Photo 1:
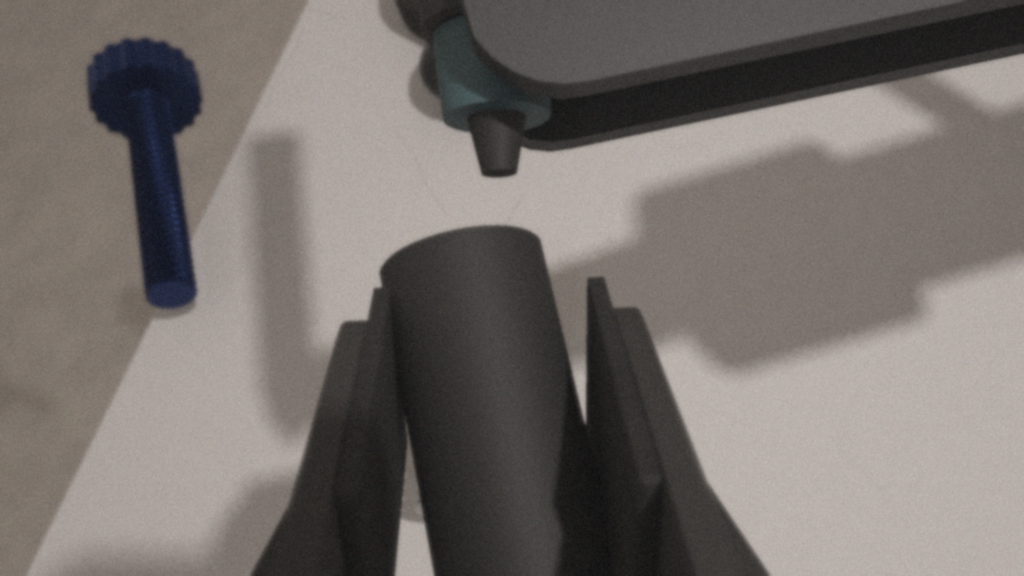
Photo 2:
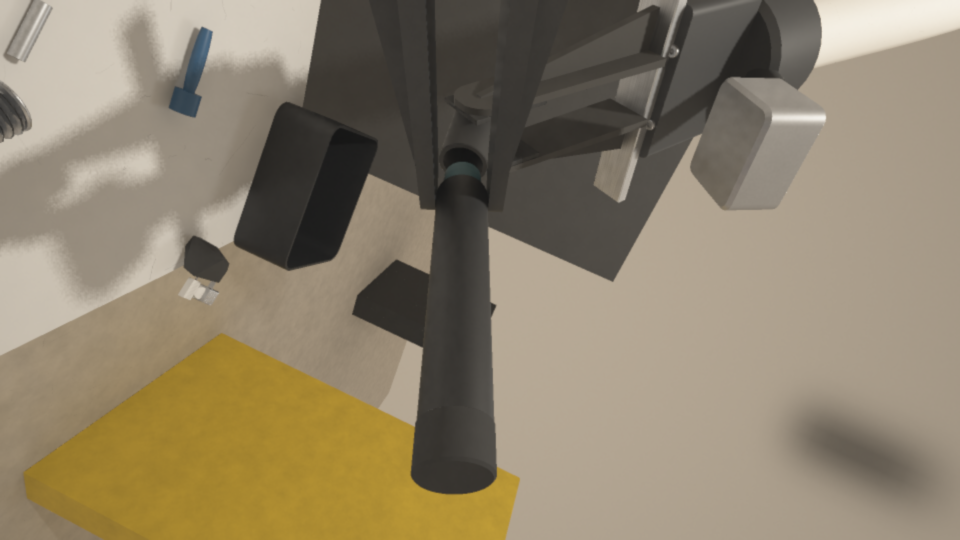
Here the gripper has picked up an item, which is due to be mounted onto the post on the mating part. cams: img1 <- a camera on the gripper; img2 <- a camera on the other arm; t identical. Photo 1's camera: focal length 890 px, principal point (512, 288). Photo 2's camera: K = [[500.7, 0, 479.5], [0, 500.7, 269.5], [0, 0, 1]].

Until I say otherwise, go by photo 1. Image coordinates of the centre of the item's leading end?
(460, 258)

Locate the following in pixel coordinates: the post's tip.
(499, 173)

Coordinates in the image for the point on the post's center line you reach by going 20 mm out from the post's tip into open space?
(508, 354)

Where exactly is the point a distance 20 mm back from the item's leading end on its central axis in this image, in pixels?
(498, 437)

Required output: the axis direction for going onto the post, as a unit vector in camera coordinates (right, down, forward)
[-0.05, -0.99, 0.12]

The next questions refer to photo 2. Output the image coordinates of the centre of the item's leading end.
(463, 163)

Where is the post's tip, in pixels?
(462, 166)

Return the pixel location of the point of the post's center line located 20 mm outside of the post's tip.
(463, 136)

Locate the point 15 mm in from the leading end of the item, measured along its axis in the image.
(471, 137)

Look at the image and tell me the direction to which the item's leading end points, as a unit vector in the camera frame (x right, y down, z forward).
[-0.19, 0.79, -0.58]

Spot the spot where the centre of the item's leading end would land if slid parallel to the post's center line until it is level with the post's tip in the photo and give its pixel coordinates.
(462, 178)

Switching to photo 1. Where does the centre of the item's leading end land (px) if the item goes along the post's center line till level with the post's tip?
(456, 175)

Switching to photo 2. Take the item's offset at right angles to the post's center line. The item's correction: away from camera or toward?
Toward the camera.

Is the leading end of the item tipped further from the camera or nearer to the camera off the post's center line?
further

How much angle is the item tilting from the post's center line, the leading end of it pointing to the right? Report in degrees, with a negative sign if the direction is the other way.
-11

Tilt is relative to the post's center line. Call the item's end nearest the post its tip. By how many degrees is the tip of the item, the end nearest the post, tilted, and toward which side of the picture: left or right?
11° to the left

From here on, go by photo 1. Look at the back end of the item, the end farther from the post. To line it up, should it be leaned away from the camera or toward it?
Away

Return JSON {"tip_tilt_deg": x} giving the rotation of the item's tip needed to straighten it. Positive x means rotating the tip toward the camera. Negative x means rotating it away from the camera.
{"tip_tilt_deg": 11}

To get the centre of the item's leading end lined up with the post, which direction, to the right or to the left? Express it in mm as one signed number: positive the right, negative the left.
5

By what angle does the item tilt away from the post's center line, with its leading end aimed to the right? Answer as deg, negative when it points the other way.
-9

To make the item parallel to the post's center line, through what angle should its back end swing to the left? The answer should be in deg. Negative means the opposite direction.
9
